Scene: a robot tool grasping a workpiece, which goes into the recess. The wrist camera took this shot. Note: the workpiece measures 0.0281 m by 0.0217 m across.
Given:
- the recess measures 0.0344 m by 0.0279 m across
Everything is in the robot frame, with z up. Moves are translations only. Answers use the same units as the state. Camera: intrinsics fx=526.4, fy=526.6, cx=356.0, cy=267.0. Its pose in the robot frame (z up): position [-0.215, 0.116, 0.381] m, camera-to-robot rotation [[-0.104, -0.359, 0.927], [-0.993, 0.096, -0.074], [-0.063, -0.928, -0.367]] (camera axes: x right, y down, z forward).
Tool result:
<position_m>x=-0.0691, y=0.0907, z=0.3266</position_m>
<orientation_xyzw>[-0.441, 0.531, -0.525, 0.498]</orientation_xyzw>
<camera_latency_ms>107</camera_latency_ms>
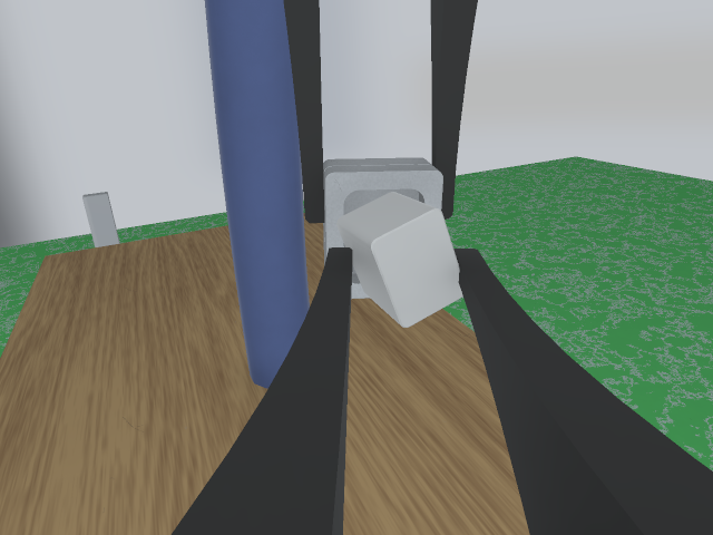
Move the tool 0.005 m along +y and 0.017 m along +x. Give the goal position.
x=-0.0521, y=0.0957, z=0.3266
